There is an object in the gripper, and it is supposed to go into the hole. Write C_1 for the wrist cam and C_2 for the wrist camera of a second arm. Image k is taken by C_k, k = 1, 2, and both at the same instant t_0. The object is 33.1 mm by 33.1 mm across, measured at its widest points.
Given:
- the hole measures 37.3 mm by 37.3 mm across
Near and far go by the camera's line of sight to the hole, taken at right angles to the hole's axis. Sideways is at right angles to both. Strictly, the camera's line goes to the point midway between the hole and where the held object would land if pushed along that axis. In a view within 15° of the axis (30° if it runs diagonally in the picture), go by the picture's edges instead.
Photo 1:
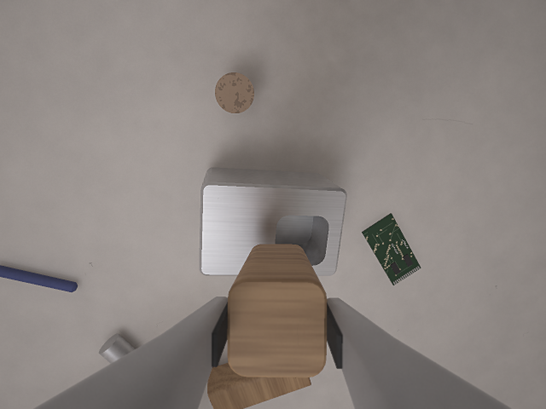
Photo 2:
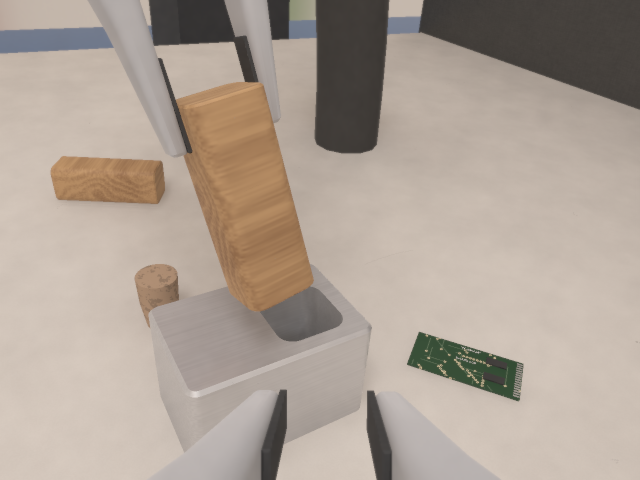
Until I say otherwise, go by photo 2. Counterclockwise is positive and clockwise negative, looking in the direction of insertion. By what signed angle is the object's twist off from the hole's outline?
+3°
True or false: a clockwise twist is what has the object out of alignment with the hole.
False
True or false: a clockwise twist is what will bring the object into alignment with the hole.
True
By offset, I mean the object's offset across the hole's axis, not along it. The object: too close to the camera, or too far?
Too close
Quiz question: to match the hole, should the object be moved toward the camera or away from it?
Away from it
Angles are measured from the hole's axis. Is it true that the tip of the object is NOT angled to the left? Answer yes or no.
yes
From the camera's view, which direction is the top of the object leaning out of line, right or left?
Left
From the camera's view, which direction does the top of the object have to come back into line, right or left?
Right
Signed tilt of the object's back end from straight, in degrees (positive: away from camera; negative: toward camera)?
+8°
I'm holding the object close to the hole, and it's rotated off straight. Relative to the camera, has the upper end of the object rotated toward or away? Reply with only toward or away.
away
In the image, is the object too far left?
Yes
